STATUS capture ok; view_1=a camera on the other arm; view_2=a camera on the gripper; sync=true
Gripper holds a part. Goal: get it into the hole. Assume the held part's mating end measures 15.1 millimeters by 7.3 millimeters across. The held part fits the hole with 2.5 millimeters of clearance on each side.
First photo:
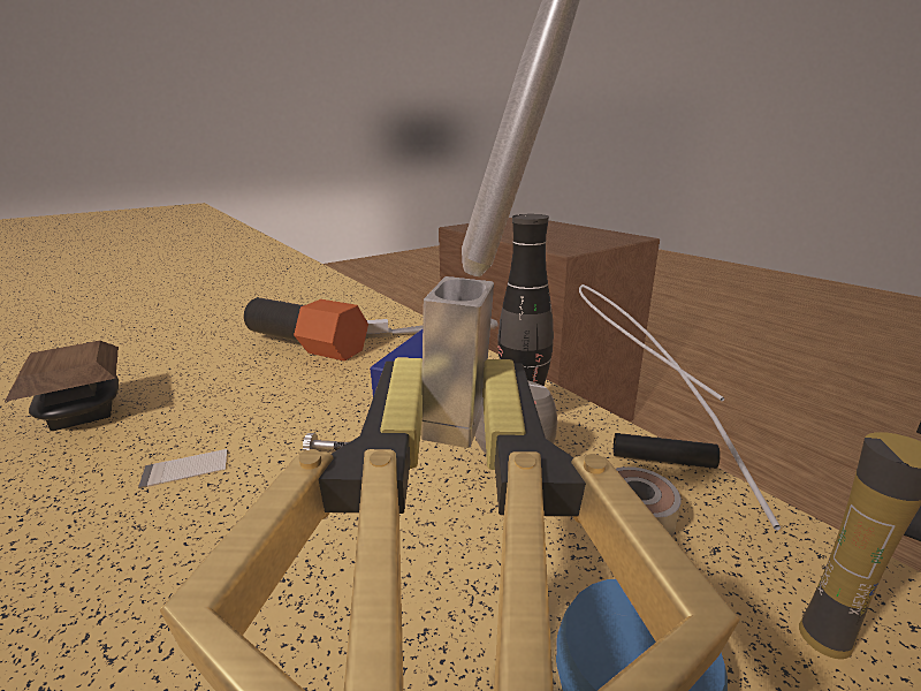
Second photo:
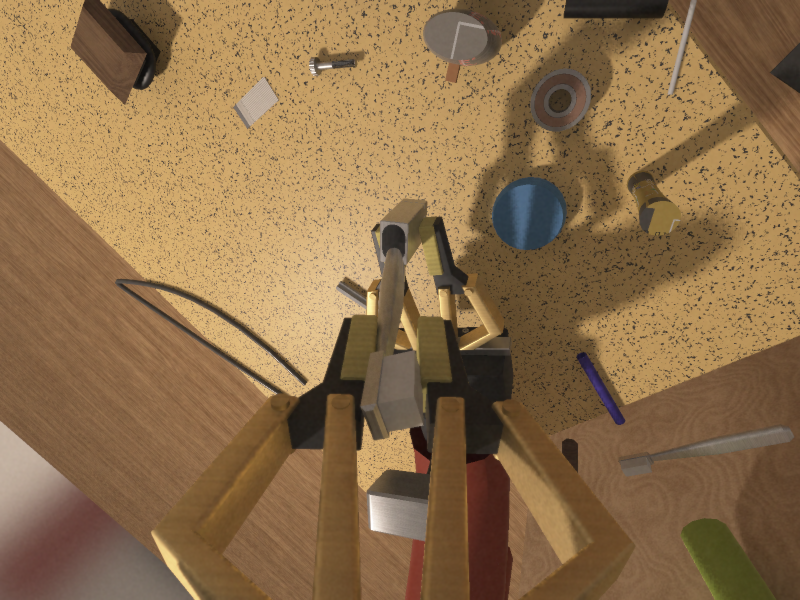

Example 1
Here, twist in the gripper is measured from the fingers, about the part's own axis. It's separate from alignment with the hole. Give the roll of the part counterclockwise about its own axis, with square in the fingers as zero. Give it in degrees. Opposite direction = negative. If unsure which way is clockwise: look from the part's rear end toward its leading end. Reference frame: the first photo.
17
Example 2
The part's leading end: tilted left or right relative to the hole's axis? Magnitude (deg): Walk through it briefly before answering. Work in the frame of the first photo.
Leading end at (471, 270)
50 mm back along its center line: (543, 53)
If it were straight, that would be at (485, 40)
The difference has a component of 58.6 px right
At about 4.68 px/mm, that's 58.6 / 4.68 = 12.5 mm
Its rear end leans asin(12.5 / 50) = 14° that way, so its leading end points left
=> Left, 14 degrees
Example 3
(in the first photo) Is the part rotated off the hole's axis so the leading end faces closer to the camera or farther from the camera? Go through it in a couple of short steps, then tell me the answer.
If it were straight, the part would be seen about 75° from end-on
It's seen about 77° from end-on
Its rear end leans 77 - 75 = 2° farther from the camera, so its leading end points closer to the camera
=> Closer
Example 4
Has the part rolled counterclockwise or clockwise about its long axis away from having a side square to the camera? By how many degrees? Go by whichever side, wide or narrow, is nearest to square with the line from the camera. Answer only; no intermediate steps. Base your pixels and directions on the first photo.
Counterclockwise, 10 degrees
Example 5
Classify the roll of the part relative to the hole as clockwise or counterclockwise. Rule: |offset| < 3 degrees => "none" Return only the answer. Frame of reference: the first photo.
Counterclockwise
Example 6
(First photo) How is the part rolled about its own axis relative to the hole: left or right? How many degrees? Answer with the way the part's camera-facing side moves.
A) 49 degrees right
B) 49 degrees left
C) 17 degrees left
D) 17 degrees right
D
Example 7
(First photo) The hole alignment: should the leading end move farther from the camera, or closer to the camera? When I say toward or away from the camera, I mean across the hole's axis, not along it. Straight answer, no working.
Farther
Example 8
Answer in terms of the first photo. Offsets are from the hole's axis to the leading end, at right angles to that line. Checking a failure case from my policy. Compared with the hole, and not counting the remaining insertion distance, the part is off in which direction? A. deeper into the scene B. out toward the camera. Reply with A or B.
B
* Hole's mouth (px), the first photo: (460, 289)
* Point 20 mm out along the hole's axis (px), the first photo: (464, 214)
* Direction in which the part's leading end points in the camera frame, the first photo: [-0.30, 0.88, 0.37]
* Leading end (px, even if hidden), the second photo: (396, 259)
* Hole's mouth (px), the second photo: (393, 243)
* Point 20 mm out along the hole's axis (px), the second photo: (381, 258)
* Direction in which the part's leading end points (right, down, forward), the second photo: [0.05, -0.42, 0.91]
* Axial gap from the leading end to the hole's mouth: 7.0 mm
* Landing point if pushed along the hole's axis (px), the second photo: (400, 254)
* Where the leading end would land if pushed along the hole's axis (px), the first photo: (470, 297)
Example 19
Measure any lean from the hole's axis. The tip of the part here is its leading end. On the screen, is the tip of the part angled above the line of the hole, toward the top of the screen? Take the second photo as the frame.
No
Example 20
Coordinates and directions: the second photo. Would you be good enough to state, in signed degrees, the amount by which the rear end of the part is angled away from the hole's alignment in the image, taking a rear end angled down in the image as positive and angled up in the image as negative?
-4°
